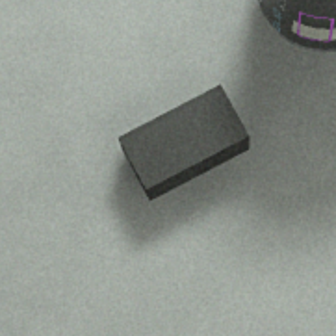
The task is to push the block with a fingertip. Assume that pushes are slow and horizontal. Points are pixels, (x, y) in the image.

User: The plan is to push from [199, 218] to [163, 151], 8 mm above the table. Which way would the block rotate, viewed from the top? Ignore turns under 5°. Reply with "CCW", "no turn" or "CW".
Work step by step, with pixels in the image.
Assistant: In the image, it goes mostly up.
The center of mass is at [184, 143].
The push's line passes left of the center of mass.
Pushing up, left of the center of mass, turns it clockwise.
Answer: CW
